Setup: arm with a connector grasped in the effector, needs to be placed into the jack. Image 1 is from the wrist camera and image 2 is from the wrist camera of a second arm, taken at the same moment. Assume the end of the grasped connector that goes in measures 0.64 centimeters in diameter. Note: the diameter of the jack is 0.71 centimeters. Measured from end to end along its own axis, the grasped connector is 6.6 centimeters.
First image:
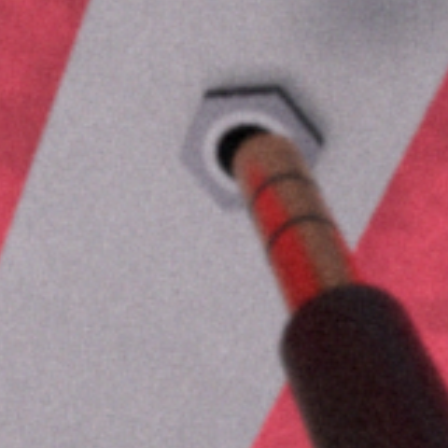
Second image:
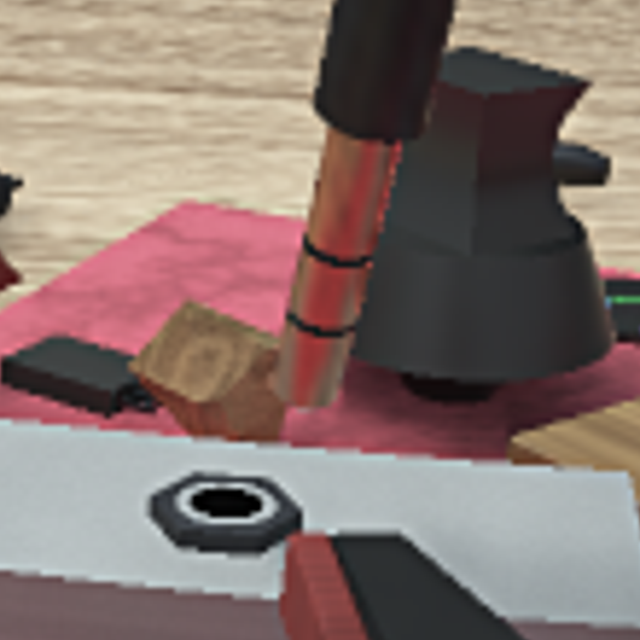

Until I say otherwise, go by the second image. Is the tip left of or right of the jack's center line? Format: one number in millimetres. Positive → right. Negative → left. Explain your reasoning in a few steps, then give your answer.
Tip at (302, 394), jack at (226, 503)
Gap along the axis ≈ 12.0 mm
Pushed straight in, it lands at (293, 512)
Its miss has a component of 67.3 px right
Scale that way ≈ 10.63 px/mm
Offset = 67.3 / 10.63 = 6.3 mm
Final answer: 6.3
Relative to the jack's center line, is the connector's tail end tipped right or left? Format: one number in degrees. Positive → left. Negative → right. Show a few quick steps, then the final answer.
Tip at (302, 394)
30 mm back along its center line: (370, 112)
If it were straight, that would be at (323, 72)
The difference has a component of 45.5 px right
At about 11.76 px/mm, that's 45.5 / 11.76 = 3.9 mm
Its tail end leans asin(3.9 / 30) = 7° that way, so its tip points left
Final answer: -7
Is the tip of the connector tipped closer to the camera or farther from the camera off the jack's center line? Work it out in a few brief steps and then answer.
If it were straight, the connector would be seen about 68° from end-on
It's seen about 53° from end-on
Its tail end leans 68 - 53 = 15° closer to the camera, so its tip points farther from the camera
Final answer: Farther
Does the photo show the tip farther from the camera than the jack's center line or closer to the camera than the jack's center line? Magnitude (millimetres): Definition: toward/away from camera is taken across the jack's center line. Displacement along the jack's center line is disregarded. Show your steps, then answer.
The second image: tip at (302, 394), jack at (226, 503)
The first image: tip at (266, 161), jack at (250, 154)
Let g be the gap along the axis, d the offset away from the second image's camera, and s the offset to the right in the second image
s ≈ 6.3 mm
In the second image it looks 10.3 mm out along the axis: 0.9 g + 0.43 d - 0.01 s = 10.3
In the first image it looks 1.5 mm across the axis (right is positive): -1.0 d + 0.07 s = 1.5
Solving: g = 12.0 mm, d = -1.1 mm
Final answer: 1.1 mm closer
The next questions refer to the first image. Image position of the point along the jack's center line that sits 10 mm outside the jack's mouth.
(236, 203)
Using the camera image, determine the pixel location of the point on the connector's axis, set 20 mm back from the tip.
(315, 272)
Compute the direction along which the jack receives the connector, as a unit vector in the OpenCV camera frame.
[0.00, -0.54, 0.84]
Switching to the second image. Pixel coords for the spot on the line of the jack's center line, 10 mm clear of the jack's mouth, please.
(232, 405)
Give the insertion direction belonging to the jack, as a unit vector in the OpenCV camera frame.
[-0.02, 0.97, 0.24]
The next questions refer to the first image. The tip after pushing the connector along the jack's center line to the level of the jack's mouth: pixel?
(280, 104)
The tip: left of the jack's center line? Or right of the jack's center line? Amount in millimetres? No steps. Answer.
1.6 mm right
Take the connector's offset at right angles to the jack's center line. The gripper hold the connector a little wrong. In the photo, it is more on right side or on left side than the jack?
Right side
